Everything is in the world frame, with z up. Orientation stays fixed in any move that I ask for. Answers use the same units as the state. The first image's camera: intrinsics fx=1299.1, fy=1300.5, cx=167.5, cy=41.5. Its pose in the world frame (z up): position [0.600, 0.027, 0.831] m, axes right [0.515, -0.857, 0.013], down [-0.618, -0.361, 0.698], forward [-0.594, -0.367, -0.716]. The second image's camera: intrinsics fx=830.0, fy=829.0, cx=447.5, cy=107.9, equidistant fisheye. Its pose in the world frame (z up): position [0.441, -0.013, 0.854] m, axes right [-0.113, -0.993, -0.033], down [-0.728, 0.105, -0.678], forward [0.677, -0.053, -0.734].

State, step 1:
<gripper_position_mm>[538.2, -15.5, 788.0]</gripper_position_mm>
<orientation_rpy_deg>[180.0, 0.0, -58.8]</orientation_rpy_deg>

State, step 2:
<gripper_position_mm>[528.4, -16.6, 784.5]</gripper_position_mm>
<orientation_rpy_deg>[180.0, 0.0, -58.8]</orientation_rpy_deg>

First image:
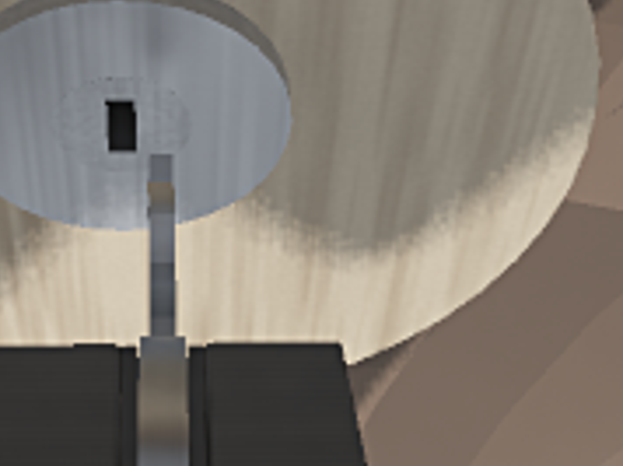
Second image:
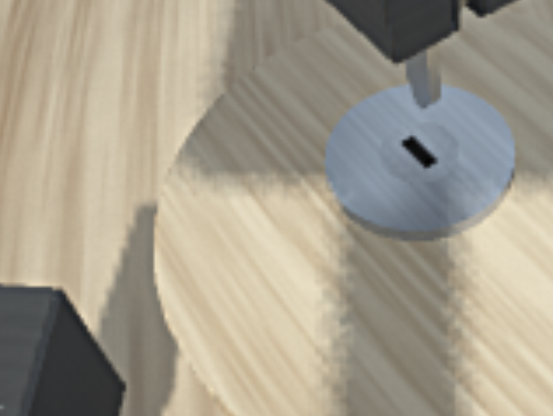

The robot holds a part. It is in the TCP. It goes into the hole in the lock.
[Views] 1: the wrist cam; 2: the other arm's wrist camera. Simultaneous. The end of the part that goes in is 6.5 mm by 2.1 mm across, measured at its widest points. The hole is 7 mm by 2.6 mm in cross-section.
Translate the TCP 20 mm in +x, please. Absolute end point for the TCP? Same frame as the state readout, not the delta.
[548.4, -16.6, 784.5]

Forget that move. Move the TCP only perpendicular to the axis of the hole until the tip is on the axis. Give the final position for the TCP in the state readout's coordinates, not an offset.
[524.2, -15.1, 784.5]
